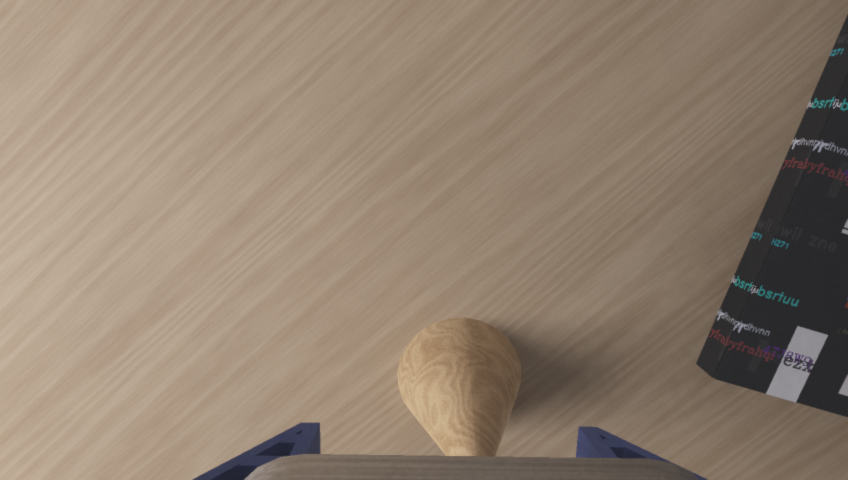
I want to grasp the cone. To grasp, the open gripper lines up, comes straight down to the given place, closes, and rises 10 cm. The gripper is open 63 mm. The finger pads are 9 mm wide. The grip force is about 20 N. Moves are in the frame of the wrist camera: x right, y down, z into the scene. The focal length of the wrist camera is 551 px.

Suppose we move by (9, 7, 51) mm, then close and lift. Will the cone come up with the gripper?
No.

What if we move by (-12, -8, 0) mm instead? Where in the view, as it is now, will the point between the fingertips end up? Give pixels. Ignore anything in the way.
(398, 407)

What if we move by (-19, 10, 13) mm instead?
(376, 461)

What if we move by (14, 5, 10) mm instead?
(501, 447)

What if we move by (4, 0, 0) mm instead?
(464, 441)

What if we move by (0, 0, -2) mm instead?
(449, 444)

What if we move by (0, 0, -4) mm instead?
(450, 446)

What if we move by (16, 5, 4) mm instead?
(510, 453)
